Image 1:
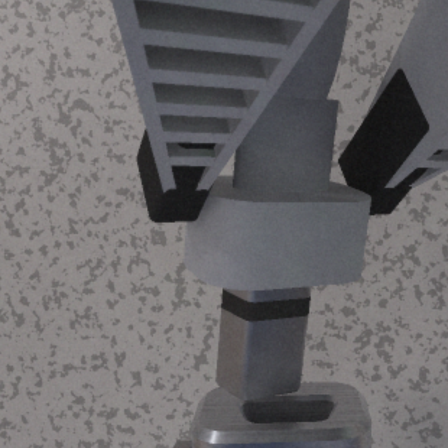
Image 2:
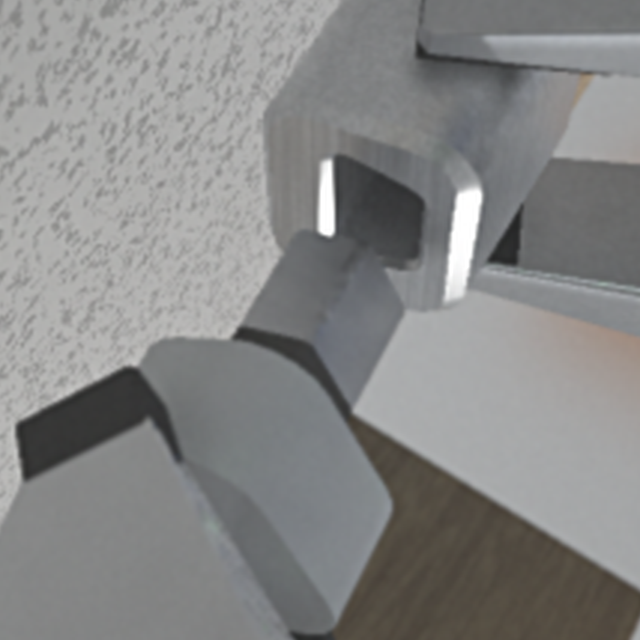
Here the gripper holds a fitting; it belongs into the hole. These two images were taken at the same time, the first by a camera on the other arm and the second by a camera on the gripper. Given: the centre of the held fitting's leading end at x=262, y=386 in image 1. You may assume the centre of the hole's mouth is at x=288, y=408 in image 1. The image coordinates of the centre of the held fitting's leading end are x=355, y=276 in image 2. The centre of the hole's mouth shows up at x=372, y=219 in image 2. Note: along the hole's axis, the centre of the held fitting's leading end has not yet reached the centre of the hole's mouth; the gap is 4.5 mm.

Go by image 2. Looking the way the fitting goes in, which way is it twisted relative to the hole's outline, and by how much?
Counterclockwise, 26.6°
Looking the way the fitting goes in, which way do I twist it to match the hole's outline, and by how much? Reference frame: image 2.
Clockwise, 26.6°
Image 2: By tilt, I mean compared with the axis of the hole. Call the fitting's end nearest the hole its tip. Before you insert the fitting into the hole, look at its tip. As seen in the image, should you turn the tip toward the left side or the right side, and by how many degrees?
The right side, 2.8 degrees
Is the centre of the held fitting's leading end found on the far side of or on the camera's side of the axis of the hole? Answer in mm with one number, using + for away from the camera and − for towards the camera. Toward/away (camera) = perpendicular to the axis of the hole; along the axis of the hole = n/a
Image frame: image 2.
+4.2
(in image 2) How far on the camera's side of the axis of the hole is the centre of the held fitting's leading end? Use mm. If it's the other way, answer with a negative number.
-4.2
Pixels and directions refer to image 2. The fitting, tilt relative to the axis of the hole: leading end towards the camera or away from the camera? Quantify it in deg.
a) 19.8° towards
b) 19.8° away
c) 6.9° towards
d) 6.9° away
d
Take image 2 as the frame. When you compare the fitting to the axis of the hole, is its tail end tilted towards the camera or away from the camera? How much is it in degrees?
towards, 6.9°
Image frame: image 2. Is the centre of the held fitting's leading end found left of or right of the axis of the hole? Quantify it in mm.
right, 1.7 mm
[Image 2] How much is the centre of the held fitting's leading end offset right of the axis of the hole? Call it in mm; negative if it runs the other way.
+1.7
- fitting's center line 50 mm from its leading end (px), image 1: x=291, y=99
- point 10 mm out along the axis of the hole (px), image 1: x=288, y=354
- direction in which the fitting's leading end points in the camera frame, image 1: [-0.12, 0.96, 0.24]
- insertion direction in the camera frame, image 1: [-0.01, 0.99, 0.17]
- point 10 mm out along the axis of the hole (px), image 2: x=325, y=291
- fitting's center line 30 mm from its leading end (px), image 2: x=231, y=495
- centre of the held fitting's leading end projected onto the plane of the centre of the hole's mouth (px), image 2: x=375, y=245
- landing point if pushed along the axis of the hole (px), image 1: x=263, y=410
